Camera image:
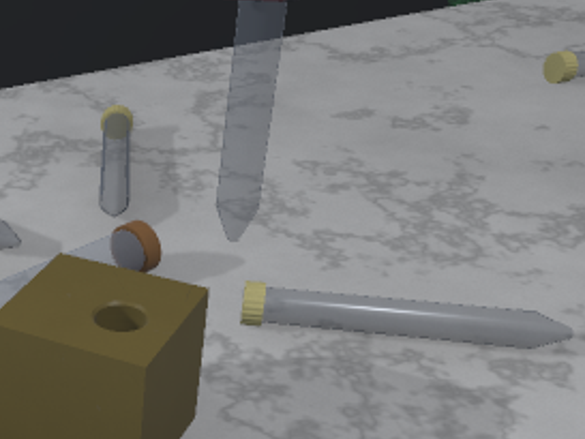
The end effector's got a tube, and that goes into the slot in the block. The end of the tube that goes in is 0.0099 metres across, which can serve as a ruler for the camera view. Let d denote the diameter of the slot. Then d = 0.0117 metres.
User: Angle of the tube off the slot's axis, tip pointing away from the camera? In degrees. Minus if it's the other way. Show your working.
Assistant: If it were straight, the tube would be seen about 62° from end-on
It's seen about 65° from end-on
Its top leans 65 - 62 = 3° away from the camera, so its tip points towards the camera
Answer: -3
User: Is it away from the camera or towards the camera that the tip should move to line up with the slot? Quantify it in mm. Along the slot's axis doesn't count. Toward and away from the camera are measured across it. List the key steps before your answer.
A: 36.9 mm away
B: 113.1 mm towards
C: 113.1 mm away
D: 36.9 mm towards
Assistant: Tip at [232, 240], slot at [120, 316]
Gap along the axis ≈ 1.2 mm
Pushed straight in, it lands at [232, 244]
Its miss has a component of 78.3 px away from the camera
Scale that way ≈ 2.12 px/mm
Offset = 78.3 / 2.12 = 36.9 mm
Answer: D
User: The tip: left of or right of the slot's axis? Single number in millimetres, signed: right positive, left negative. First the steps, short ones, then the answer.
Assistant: Tip at [232, 240], slot at [120, 316]
Gap along the axis ≈ 1.2 mm
Pushed straight in, it lands at [232, 244]
Its miss has a component of 104.6 px right
Scale that way ≈ 4.38 px/mm
Offset = 104.6 / 4.38 = 23.9 mm
Answer: 23.9
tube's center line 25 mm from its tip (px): [245, 142]
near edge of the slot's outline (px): [118, 330]
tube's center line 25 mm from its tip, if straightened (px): [244, 144]
